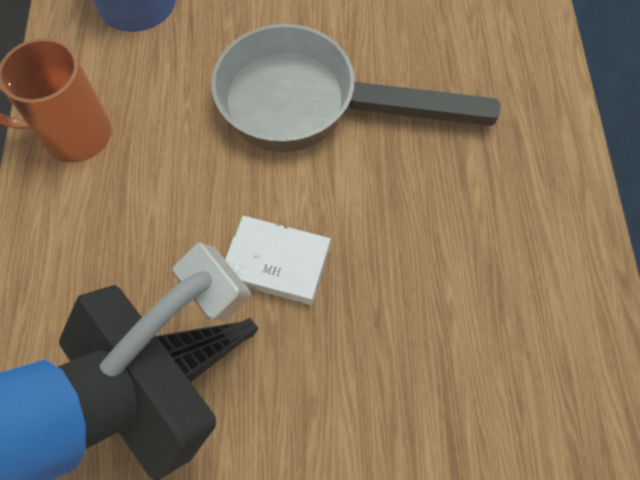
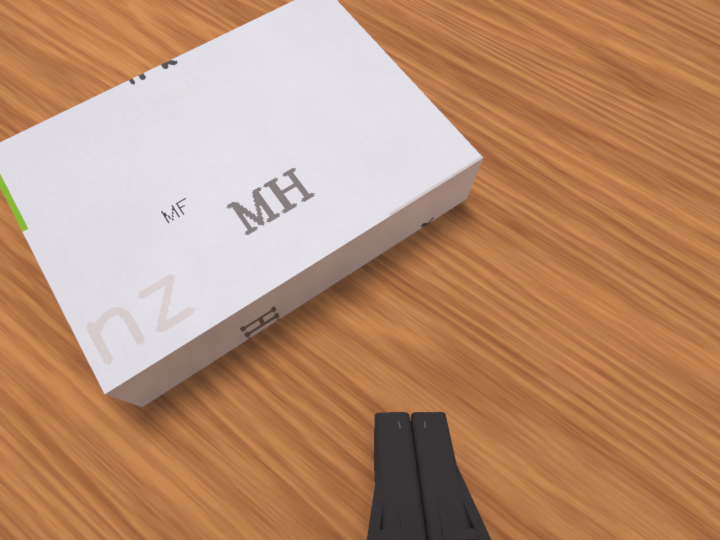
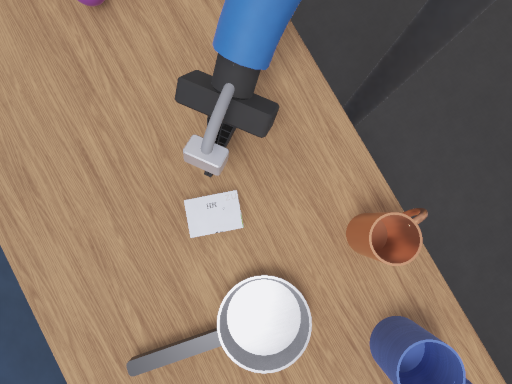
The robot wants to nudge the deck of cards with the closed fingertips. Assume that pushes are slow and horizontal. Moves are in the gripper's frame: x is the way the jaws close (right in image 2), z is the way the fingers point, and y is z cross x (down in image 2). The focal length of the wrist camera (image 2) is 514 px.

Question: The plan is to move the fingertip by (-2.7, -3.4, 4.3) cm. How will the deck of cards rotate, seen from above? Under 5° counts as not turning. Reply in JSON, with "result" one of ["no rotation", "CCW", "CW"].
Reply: {"result": "CCW"}
